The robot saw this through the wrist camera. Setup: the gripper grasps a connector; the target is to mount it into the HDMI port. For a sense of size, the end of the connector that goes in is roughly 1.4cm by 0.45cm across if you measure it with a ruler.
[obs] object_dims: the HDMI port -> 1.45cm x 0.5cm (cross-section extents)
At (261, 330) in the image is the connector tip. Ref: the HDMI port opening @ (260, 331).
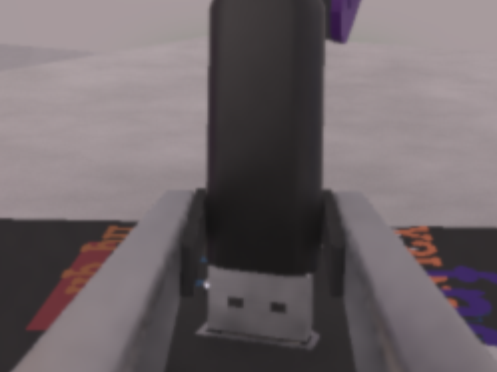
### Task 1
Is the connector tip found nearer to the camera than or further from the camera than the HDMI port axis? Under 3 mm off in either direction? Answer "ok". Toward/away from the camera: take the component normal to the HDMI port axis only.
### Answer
ok
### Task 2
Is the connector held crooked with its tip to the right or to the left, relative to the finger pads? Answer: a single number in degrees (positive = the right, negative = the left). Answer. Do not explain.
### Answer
0
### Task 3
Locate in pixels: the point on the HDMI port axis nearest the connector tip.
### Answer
(260, 330)
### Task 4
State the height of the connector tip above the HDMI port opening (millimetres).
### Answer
0 mm
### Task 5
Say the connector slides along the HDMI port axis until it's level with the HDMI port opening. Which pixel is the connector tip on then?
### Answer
(261, 331)
